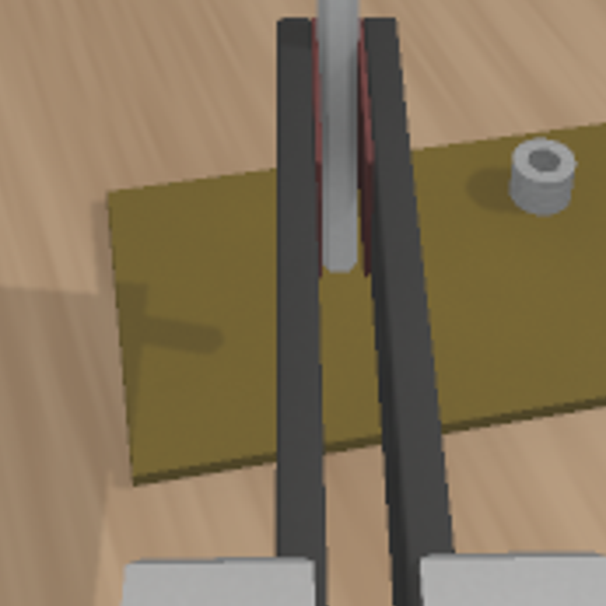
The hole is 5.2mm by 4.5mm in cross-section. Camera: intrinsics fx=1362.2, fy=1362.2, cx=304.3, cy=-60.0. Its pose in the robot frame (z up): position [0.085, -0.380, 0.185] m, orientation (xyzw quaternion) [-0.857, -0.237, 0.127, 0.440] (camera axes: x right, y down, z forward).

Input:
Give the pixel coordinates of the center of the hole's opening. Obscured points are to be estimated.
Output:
[544, 160]

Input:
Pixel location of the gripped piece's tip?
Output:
[338, 262]

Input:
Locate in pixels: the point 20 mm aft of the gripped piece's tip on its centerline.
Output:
[338, 130]

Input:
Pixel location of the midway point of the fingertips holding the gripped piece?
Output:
[336, 75]

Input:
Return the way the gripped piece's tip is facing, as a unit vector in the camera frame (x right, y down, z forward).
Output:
[0.02, 0.87, 0.48]

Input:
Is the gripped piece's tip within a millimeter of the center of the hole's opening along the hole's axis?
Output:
no

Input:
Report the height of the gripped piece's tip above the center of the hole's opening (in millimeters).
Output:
10.3

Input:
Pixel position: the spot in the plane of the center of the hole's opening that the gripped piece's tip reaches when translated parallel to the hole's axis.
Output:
[338, 317]

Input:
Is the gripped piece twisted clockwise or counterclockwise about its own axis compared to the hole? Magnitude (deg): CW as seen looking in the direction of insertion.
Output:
Can't tell exactly from this view: somewhere between 15° clockwise and 21° counterclockwise. I'd look again from closer, or from another side.

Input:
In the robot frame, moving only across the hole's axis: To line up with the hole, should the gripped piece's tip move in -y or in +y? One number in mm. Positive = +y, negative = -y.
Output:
39.2

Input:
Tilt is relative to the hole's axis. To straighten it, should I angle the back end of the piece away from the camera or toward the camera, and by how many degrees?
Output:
Toward the camera, 6 degrees

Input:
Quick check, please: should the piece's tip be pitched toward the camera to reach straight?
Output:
No

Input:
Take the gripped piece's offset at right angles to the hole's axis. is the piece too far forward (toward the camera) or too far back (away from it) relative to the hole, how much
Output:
too far forward, 31.7 mm

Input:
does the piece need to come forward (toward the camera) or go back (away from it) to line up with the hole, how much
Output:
back, 31.7 mm

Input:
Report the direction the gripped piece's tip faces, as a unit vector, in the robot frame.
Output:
[0.07, -0.09, -0.99]

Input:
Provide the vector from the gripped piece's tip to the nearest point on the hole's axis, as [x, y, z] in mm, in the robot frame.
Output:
[11.4, 39.2, 0.0]

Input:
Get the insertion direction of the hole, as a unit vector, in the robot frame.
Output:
[0.00, 0.00, -1.00]

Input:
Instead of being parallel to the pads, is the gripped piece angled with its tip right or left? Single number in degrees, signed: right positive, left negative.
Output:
0
